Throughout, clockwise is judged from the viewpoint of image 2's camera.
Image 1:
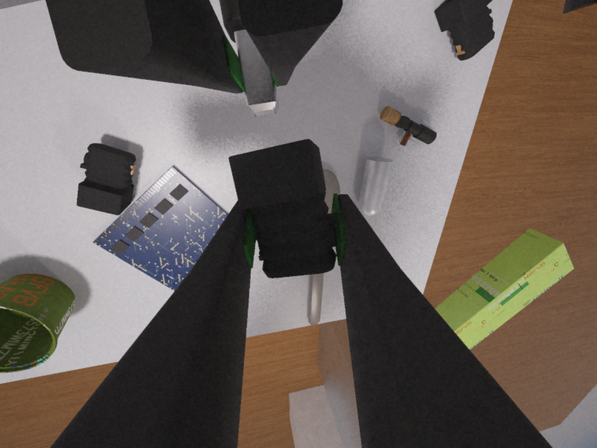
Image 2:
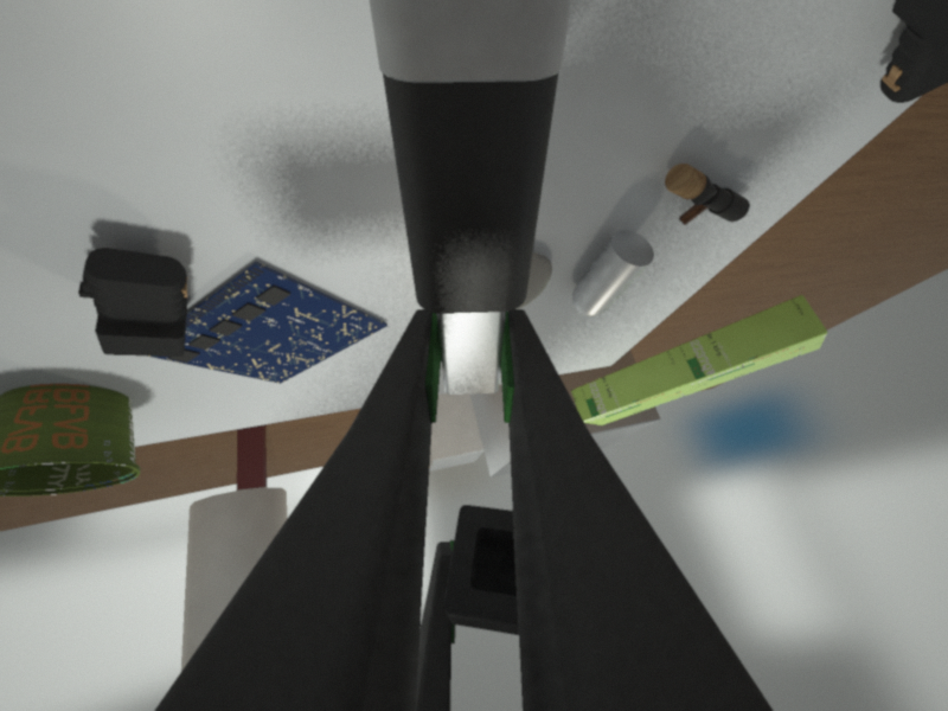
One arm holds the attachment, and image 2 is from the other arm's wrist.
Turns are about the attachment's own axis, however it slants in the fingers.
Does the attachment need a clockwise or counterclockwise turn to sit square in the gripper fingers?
Counterclockwise
